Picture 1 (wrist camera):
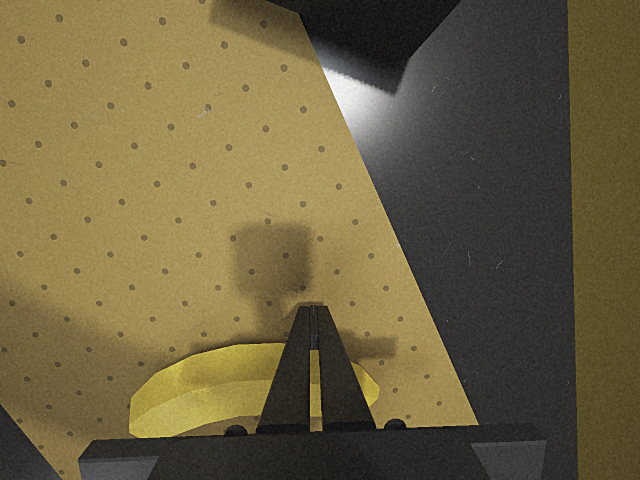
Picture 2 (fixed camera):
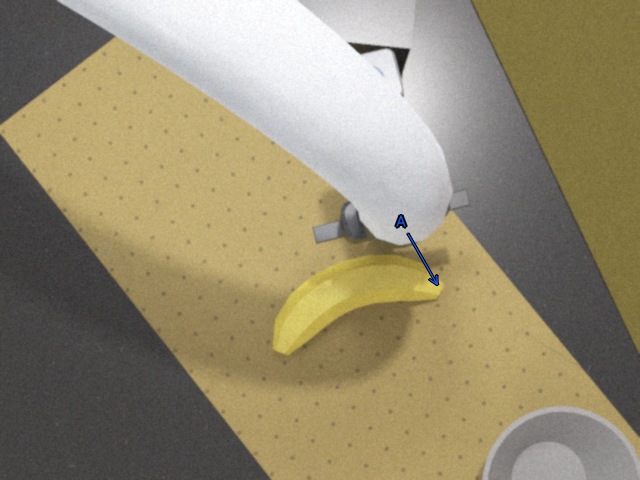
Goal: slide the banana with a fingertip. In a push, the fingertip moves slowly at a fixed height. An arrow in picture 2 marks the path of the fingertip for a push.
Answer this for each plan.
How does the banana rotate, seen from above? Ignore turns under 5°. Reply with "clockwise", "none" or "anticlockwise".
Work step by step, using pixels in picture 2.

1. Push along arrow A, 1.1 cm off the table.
Center of mass: (350, 293)
Path: (408, 234) to (437, 284)
Looking along the push, its line passes 5.8 cm left of the center of mass.
Pushing on the left turns it clockwise.
Answer: clockwise
